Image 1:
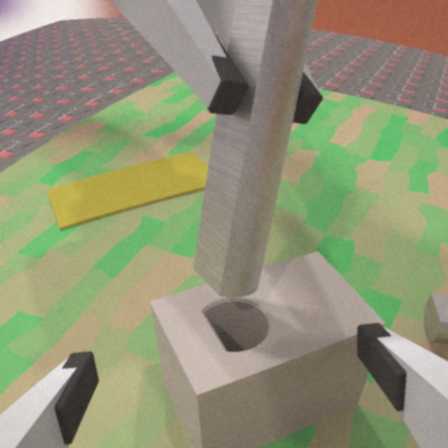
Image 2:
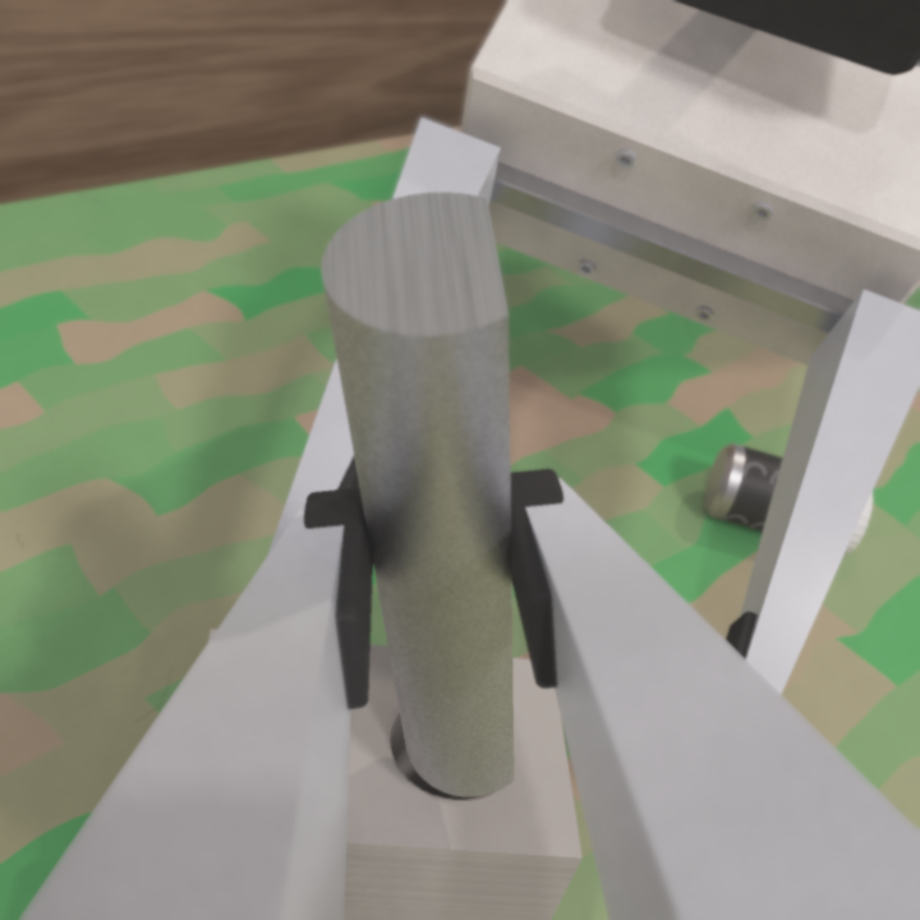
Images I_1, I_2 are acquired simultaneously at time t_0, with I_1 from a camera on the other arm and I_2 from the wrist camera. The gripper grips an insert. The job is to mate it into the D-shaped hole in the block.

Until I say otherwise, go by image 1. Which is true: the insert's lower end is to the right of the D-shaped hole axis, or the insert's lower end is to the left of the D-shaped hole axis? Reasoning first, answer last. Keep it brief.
Lower end at x=223, y=280, D-shaped hole at x=233, y=323
Gap along the axis ≈ 13.4 mm
Pushed straight in, it lands at x=223, y=309
Its miss has a component of 9.9 px to the left
Scale that way ≈ 2.88 px/mm
Offset = 9.9 / 2.88 = 3.4 mm
Answer: Left
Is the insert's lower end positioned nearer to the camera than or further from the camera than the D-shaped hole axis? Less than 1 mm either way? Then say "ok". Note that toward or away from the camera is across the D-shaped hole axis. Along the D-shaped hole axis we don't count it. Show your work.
Image 1: lower end at x=223, y=280, D-shaped hole at x=233, y=323
Image 2: lower end at x=470, y=734, D-shaped hole at x=452, y=741
Let g be the gap along the axis, d the offset away from image 1's camera, and s the offset to the right in image 1
s ≈ -3.4 mm
In image 1 it looks 14.4 mm out along the axis: 0.7 g + 0.72 d + 0.01 s = 14.4
In image 2 it looks 2.3 mm out along the axis: 0.61 g - 0.78 d + 0.09 s = 2.3
Solving: g = 13.3 mm, d = 7.1 mm
Answer: Further
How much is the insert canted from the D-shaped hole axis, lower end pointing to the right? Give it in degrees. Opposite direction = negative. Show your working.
Lower end at x=223, y=280
50 mm back along its center line: x=249, y=131
If it were straight, that would be at x=221, y=141
The difference has a component of 28.7 px to the right
At about 3.54 px/mm, that's 28.7 / 3.54 = 8.1 mm
Its tail end leans asin(8.1 / 50) = 9° that way, so its lower end points to the left
Answer: -9
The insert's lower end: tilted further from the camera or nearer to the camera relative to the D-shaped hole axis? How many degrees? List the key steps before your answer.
If it were straight, the insert would be seen about 50° from end-on
It's seen about 65° from end-on
Its tail end leans 65 - 50 = 15° further from the camera, so its lower end points nearer to the camera
Answer: Nearer, 15°
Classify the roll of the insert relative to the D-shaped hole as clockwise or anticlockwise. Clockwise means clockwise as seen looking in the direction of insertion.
Anticlockwise
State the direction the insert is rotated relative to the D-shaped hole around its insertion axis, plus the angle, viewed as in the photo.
counterclockwise, 3°
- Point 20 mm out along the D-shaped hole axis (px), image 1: x=234, y=278
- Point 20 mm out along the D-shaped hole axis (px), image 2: x=474, y=675
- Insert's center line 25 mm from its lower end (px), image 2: x=464, y=663
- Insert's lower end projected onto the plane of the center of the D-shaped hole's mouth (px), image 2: x=455, y=777
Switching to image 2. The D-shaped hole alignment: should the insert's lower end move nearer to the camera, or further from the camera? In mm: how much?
Further, 7.4 mm
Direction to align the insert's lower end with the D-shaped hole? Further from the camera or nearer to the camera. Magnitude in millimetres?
Further, 7.4 mm
